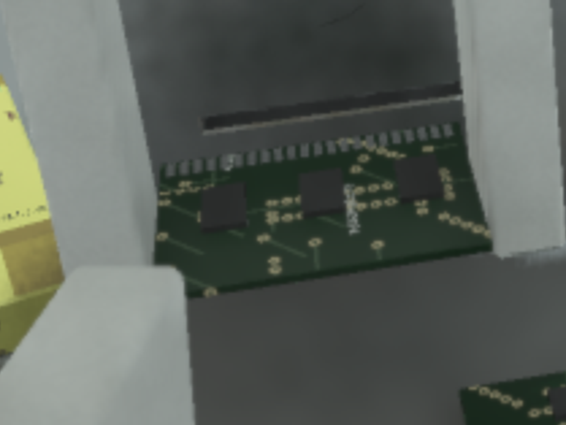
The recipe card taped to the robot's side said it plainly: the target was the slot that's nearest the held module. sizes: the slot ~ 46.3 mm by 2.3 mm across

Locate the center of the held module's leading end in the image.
(312, 146)
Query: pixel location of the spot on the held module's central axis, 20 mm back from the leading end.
(319, 220)
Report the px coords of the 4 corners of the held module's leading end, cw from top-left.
(163, 163), (456, 121), (457, 130), (165, 172)
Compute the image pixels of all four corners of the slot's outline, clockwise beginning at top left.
(201, 119), (484, 80), (485, 92), (204, 131)
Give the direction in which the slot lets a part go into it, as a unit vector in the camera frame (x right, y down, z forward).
[-0.18, -0.38, 0.91]
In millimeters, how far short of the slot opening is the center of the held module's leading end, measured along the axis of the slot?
14 mm
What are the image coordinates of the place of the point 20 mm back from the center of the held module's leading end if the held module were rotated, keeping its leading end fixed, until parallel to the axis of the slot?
(317, 209)
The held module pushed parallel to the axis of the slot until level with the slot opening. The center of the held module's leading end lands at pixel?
(309, 107)
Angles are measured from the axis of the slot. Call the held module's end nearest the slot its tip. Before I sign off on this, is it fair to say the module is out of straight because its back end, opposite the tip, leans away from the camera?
Yes
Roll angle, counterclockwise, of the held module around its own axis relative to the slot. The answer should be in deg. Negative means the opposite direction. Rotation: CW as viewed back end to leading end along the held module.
0
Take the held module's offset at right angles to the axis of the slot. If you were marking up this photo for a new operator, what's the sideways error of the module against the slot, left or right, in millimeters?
Left, 6 mm
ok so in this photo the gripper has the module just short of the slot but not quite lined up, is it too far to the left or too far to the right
too far to the left
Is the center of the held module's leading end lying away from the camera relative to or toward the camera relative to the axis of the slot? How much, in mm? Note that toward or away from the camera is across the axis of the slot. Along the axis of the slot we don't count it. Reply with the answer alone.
0 mm
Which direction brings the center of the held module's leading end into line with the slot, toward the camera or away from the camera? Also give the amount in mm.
0 mm
